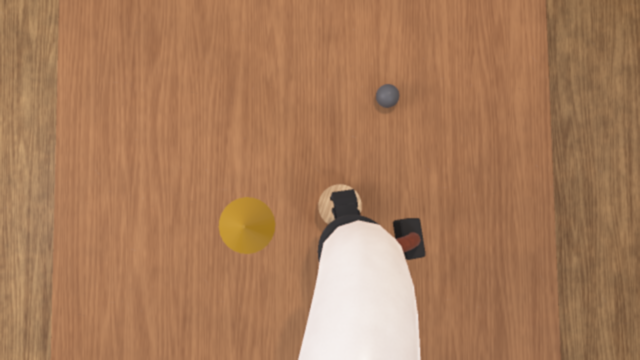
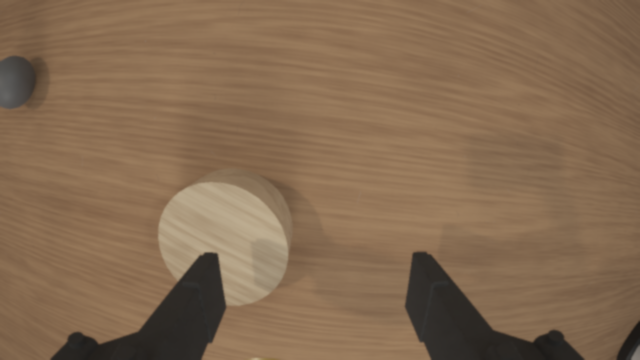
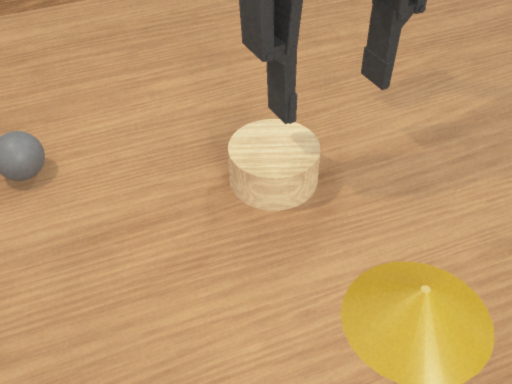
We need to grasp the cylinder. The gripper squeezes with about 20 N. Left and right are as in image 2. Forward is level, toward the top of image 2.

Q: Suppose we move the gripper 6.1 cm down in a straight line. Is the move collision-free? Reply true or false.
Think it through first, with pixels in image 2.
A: Path of the gripper's tip: (315, 284) to (315, 221)
Height above the table: 5.4 cm to -0.7 cm
After 2.5 cm, a finger hits the cylinder at (225, 225).
Answer: false
